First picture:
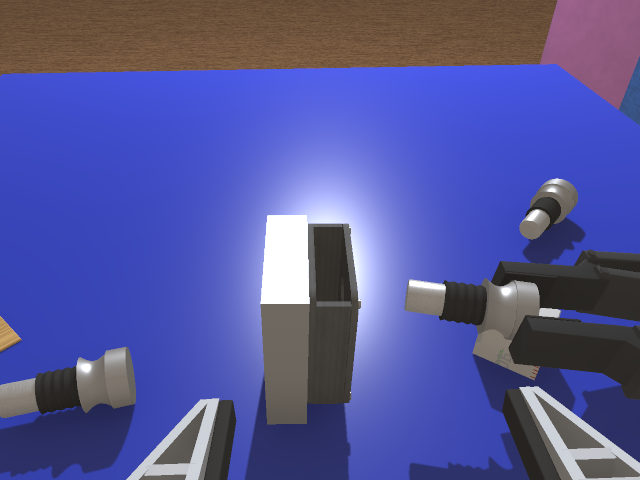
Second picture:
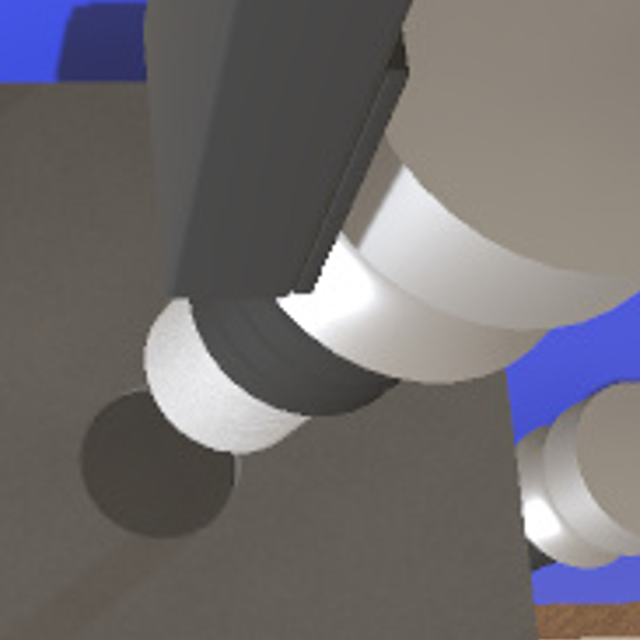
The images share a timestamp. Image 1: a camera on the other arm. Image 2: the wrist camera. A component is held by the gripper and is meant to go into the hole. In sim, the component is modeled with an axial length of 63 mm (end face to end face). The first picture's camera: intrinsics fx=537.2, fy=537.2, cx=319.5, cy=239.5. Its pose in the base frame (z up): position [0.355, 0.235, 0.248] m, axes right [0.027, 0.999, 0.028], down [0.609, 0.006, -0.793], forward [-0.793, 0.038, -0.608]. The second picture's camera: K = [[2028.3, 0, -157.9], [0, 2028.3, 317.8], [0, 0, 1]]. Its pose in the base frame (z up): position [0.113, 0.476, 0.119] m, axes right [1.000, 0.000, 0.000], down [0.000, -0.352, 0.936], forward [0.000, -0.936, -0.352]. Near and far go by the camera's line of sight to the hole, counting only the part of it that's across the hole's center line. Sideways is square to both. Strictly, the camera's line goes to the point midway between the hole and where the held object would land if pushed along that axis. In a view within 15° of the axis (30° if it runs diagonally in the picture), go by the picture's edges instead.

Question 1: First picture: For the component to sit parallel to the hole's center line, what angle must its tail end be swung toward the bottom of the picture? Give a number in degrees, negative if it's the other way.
-8
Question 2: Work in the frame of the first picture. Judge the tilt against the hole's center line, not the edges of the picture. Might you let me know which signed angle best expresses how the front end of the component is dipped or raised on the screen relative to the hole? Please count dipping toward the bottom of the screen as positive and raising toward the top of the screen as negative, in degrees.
-8°
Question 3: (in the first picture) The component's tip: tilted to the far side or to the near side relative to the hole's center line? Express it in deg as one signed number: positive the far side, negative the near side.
8
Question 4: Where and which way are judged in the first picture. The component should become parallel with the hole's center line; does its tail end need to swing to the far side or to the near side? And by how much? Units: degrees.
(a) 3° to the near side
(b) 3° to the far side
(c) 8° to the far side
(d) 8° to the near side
c
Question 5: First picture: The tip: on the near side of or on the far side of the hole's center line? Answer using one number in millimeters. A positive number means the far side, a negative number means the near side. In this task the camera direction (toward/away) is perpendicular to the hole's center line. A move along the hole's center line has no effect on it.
-1.6
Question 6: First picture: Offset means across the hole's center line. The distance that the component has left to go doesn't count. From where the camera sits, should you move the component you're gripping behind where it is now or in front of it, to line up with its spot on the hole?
Behind
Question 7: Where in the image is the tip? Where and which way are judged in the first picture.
(406, 294)
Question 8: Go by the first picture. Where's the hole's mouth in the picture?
(348, 292)
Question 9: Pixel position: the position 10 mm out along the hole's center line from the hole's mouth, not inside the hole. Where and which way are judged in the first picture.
(367, 292)
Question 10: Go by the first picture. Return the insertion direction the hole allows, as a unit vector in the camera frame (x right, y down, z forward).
[-1.00, 0.00, -0.04]
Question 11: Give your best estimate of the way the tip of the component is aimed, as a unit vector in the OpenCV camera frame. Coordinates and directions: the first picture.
[-0.98, -0.13, 0.11]
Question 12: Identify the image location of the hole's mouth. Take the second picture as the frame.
(159, 461)
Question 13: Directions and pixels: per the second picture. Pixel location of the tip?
(224, 372)
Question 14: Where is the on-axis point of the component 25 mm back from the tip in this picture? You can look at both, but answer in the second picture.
(332, 275)
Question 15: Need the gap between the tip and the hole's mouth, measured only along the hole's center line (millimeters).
30.5
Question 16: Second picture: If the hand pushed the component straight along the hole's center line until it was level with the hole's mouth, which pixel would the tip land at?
(178, 462)
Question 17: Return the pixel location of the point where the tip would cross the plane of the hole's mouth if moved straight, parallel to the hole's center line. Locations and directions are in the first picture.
(348, 295)
